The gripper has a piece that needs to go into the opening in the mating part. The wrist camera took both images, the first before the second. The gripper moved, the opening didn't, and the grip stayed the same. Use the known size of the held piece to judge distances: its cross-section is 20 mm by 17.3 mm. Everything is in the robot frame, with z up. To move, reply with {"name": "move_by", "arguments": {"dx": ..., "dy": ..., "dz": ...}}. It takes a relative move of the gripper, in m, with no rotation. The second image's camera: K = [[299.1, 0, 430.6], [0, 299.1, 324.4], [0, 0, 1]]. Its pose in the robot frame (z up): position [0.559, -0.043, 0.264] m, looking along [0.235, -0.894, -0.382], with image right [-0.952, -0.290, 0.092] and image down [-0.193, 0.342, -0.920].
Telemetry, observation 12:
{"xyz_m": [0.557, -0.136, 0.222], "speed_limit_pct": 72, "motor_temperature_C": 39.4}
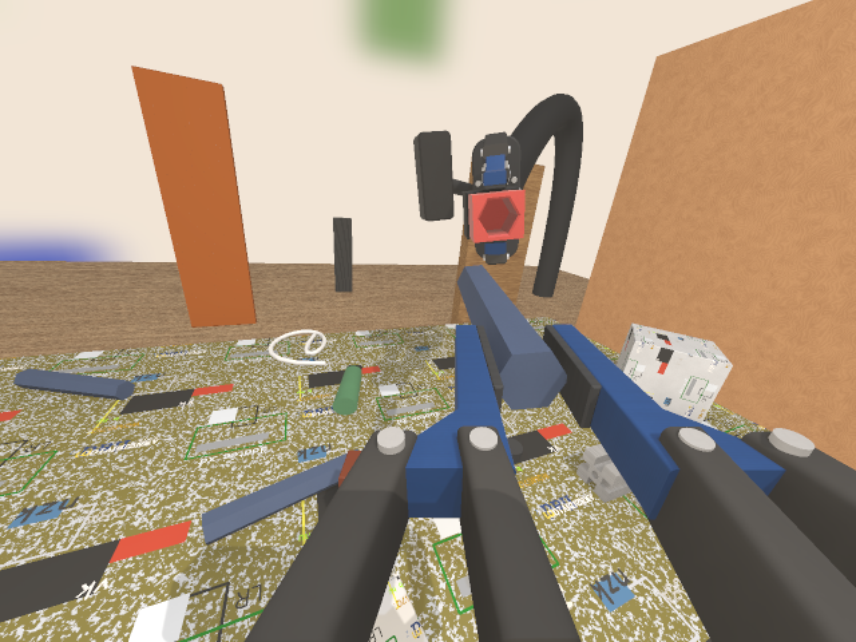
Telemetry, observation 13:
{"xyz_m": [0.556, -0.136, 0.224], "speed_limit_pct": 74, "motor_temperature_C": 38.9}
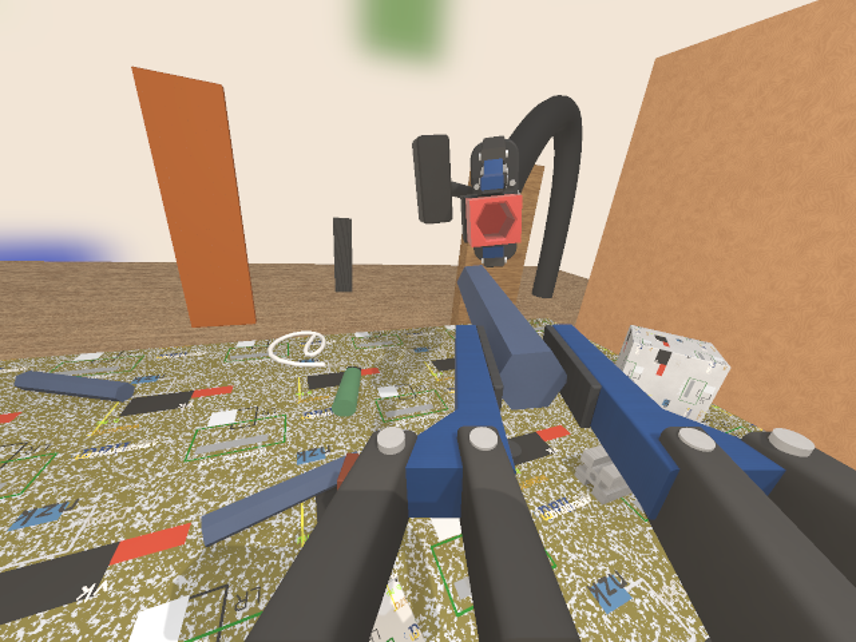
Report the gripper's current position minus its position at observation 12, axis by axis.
[-0.001, 0.000, 0.002]
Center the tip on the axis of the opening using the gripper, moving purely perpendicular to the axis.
{"name": "move_by", "arguments": {"dx": -0.007, "dy": -0.001, "dz": 0.033}}
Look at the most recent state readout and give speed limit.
74%
